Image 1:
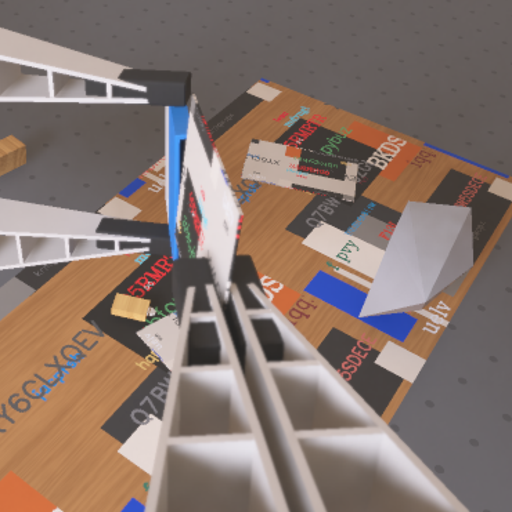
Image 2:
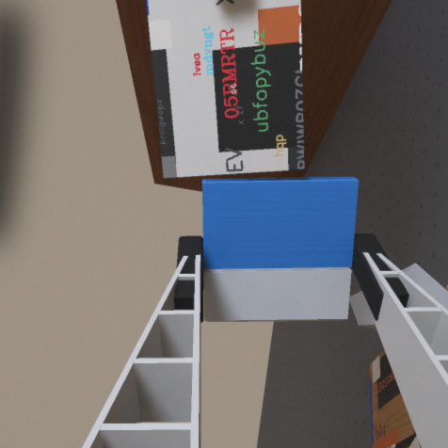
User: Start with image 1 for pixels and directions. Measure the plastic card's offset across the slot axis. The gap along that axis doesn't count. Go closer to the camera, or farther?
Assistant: Farther.

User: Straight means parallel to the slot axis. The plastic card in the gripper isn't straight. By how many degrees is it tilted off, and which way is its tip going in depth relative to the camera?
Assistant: 3°, tip away from the camera

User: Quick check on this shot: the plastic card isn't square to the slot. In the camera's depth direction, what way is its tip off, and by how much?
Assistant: Away from the camera, 3°

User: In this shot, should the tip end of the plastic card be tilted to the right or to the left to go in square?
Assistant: It should be tilted to the right.

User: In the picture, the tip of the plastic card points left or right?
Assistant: left

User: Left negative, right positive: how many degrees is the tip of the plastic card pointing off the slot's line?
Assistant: -3°

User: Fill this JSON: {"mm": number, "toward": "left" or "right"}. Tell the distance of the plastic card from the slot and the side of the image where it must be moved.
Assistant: {"mm": 3, "toward": "left"}

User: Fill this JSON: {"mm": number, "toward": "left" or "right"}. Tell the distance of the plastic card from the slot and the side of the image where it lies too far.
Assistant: {"mm": 3, "toward": "right"}

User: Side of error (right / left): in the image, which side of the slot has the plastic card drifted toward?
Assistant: Right

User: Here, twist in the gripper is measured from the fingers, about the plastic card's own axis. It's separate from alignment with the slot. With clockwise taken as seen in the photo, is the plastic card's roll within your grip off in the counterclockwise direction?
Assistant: No

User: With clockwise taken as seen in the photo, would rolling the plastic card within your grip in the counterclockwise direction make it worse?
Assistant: No

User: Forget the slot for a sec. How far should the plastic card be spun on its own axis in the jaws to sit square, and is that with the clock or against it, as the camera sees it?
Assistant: 6 degrees against the clock

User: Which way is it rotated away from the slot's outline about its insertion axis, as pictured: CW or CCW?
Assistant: CW

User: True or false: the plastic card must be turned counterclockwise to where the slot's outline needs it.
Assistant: True
